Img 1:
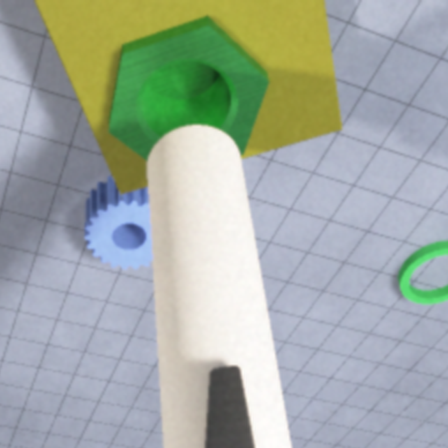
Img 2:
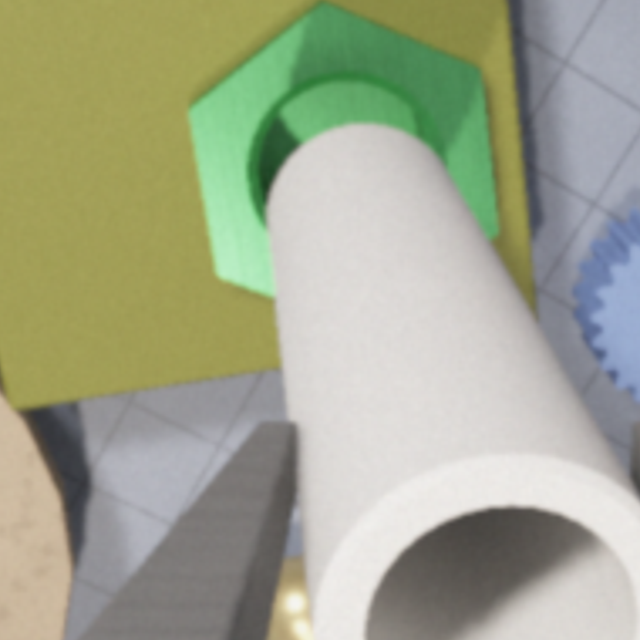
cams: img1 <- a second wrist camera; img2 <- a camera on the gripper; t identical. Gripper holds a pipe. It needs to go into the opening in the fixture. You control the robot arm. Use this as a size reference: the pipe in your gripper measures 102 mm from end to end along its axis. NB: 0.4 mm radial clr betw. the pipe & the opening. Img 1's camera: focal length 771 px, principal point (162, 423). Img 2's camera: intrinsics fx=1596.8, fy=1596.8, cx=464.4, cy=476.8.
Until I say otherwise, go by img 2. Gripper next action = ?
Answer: It's lined up and straight, so push it straight in.
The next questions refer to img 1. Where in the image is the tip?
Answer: (193, 167)
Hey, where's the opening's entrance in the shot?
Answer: (186, 107)
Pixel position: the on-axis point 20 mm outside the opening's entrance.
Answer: (192, 153)
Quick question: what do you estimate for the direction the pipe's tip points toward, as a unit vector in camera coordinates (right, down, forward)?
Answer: [-0.05, -0.81, 0.58]
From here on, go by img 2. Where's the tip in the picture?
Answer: (364, 221)
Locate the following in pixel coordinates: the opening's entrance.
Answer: (348, 174)
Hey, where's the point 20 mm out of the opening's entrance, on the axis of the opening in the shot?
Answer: (360, 210)
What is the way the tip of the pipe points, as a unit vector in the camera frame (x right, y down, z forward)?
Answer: [-0.14, -0.39, 0.91]
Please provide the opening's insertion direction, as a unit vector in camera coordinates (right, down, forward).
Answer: [-0.15, -0.40, 0.91]
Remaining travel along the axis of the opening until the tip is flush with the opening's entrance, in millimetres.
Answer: 25.7 mm
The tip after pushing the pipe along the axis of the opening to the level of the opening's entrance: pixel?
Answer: (348, 173)
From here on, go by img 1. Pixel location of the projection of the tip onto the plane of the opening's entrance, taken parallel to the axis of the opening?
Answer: (187, 107)
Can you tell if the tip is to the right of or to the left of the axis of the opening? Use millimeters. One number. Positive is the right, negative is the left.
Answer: 0.0
